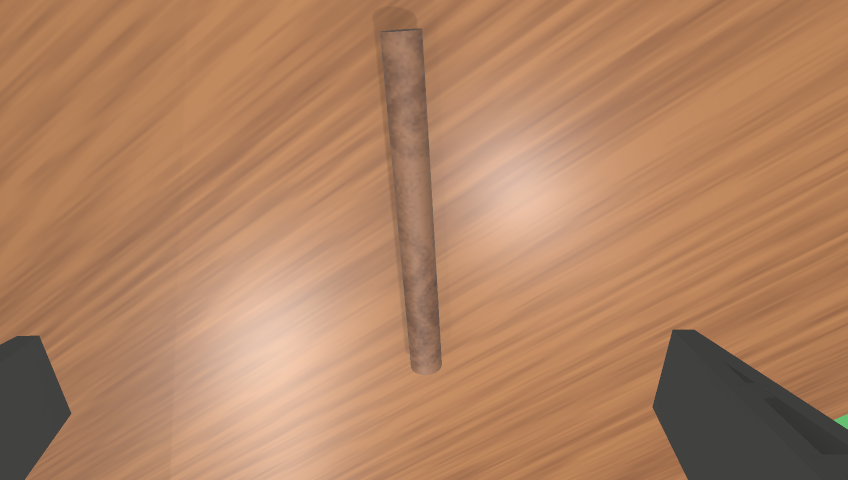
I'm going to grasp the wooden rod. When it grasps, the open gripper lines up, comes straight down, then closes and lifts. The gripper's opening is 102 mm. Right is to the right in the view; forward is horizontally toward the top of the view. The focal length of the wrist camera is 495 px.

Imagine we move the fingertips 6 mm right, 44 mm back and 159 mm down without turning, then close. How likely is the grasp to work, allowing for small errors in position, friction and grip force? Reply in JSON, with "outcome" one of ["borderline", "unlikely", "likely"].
{"outcome": "unlikely"}
